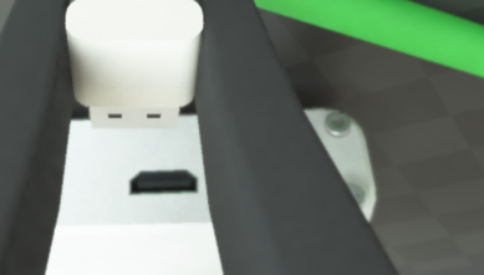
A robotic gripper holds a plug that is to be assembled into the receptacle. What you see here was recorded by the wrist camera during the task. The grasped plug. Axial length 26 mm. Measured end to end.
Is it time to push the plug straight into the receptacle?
No. Swing the plug's rear end 8 degrees left, pivoting on its tip. Move the plug 2 mm right and 7 mm to the far side. Then push it straight in.
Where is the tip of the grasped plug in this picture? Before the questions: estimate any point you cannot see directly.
(134, 117)
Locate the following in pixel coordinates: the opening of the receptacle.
(163, 182)
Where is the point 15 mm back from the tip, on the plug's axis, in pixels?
(134, 65)
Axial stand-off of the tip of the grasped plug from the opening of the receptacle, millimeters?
40 mm
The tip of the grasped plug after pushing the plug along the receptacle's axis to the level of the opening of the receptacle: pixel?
(162, 212)
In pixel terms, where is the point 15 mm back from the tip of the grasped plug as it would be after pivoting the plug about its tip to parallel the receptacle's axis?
(119, 66)
